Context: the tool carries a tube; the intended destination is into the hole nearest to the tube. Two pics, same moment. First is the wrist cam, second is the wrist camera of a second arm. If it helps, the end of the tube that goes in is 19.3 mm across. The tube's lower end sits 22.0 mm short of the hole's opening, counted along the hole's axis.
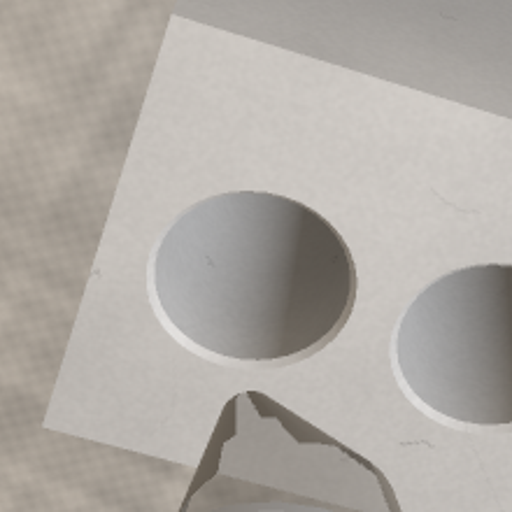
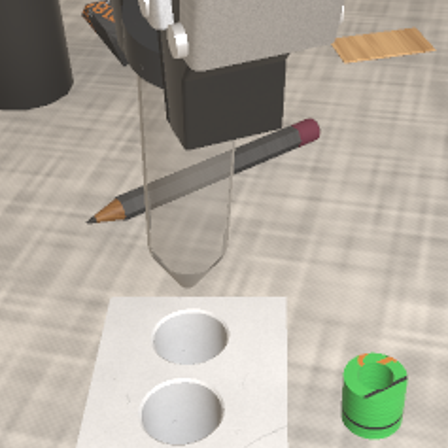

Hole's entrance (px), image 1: [251, 282]
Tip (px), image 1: [247, 413]
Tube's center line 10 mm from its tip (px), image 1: [267, 484]
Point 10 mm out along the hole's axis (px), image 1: [239, 340]
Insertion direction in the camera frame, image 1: [-0.04, -0.37, 0.93]
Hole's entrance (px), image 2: [190, 335]
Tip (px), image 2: [187, 280]
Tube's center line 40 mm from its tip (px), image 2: [188, 179]
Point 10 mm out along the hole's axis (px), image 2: [187, 309]
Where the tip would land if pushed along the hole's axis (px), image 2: [193, 340]
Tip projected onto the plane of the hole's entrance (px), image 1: [272, 278]
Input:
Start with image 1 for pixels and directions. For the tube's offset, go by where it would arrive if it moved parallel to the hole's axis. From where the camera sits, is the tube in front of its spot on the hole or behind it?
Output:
in front
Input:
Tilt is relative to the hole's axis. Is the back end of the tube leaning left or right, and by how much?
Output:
Right, 16.2°
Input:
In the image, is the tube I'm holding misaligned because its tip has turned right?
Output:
No
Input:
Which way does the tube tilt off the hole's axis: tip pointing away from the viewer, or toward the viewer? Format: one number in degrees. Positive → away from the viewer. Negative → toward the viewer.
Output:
4.0
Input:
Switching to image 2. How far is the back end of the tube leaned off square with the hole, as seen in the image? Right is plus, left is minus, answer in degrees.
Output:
3.4°
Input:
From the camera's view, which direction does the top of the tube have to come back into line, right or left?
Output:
Left
